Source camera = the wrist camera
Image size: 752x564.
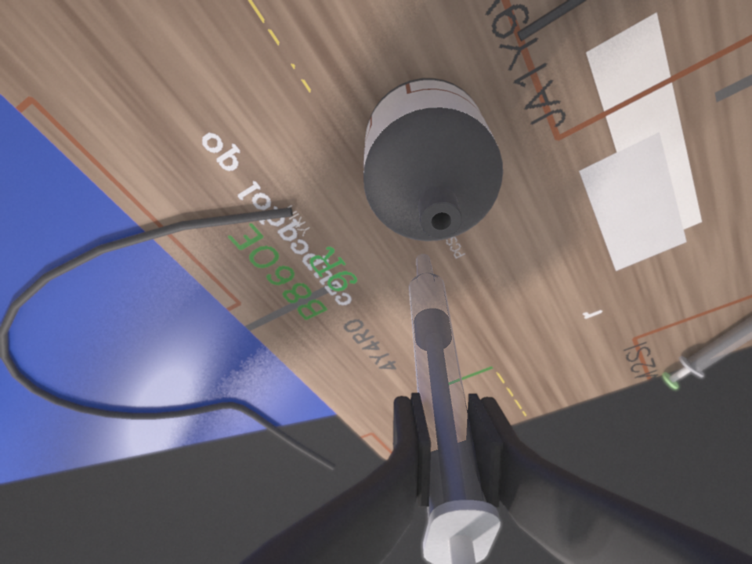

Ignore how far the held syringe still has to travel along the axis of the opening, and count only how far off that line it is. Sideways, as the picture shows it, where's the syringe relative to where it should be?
Too far left

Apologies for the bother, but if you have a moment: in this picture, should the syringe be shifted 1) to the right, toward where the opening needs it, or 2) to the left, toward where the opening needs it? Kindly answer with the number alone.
1

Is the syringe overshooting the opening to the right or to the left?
left
